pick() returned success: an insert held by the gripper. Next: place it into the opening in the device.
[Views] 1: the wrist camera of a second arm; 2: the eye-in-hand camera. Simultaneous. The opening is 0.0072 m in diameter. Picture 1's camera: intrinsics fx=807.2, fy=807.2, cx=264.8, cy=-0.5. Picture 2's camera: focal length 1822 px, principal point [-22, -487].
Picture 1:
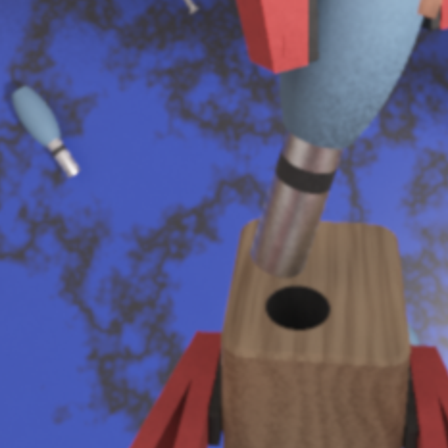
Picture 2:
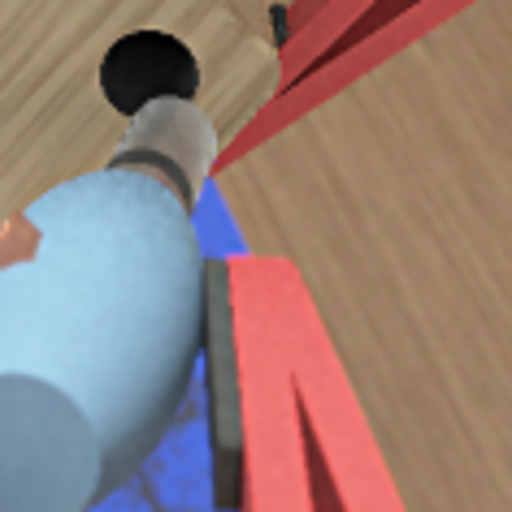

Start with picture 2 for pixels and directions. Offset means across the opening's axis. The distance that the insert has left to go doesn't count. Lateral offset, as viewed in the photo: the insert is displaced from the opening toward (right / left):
Right

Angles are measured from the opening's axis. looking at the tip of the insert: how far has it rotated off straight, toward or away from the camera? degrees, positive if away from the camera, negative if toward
+9°

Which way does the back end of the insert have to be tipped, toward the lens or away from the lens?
Away from the lens

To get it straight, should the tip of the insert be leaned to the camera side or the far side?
Lean it 9° to the camera side.

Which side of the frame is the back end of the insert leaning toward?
Left

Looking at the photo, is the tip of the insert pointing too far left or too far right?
It's pointing too far right.

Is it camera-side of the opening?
No.

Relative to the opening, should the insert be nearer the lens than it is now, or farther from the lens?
Nearer
